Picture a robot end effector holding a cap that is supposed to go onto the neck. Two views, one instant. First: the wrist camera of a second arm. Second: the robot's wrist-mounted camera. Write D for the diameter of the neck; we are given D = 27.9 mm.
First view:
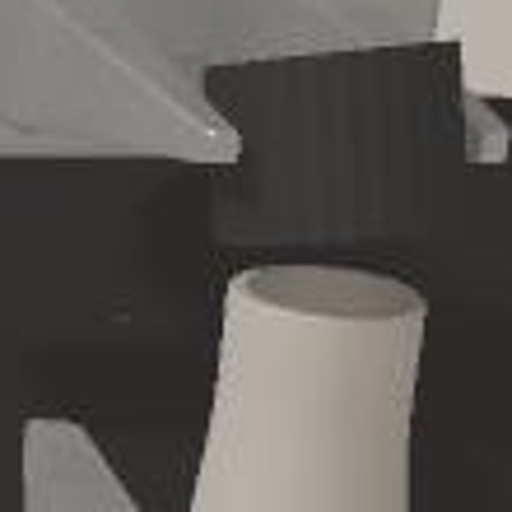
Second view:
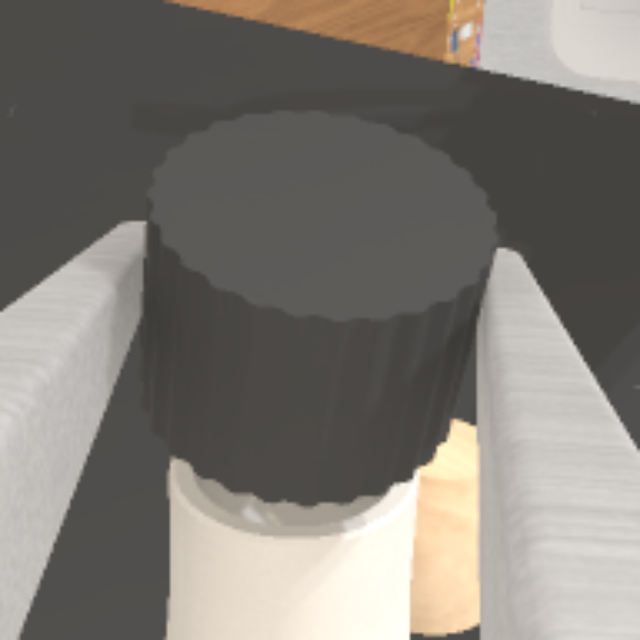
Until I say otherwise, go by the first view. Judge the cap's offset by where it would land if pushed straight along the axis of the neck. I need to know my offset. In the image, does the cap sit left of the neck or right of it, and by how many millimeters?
Right of it, 1 mm
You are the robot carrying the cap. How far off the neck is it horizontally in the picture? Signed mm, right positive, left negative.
+1 mm
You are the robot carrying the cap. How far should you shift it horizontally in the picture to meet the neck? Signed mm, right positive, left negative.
-1 mm
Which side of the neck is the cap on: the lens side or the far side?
the lens side
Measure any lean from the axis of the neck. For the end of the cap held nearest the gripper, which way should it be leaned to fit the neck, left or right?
right
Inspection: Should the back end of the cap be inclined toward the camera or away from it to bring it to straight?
The back end should be inclined 9.1° toward the camera.
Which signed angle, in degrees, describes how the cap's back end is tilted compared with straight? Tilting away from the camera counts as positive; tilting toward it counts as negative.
+9.1°
